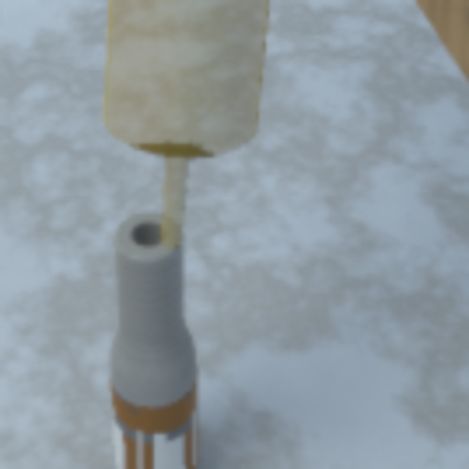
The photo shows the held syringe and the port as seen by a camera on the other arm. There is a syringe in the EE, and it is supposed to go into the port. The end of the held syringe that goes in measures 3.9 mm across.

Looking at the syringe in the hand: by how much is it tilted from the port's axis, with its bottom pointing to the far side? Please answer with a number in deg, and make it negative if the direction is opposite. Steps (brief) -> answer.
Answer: If it were straight, the syringe would be seen about 45° from end-on
It's seen about 57° from end-on
Its upper end leans 57 - 45 = 12° to the far side, so its bottom points to the near side
=> -12
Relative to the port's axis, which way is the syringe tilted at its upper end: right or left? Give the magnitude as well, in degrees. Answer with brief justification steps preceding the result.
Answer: Bottom at (171, 243)
30 mm back along its center line: (184, 68)
If it were straight, that would be at (167, 90)
The difference has a component of 18.3 px right
At about 6.97 px/mm, that's 18.3 / 6.97 = 2.6 mm
Its upper end leans asin(2.6 / 30) = 5° that way, so its bottom points left
=> Right, 5 deg
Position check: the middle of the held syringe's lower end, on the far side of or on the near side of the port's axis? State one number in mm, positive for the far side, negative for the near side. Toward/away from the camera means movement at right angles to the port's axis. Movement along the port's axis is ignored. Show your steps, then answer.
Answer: Bottom at (171, 243), port at (148, 234)
Gap along the axis ≈ 3.1 mm
Pushed straight in, it lands at (171, 257)
Its miss has a component of 24.1 px to the near side
Scale that way ≈ 4.57 px/mm
Offset = 24.1 / 4.57 = 5.3 mm
=> -5.3
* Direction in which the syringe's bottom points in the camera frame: [-0.06, 0.92, 0.38]
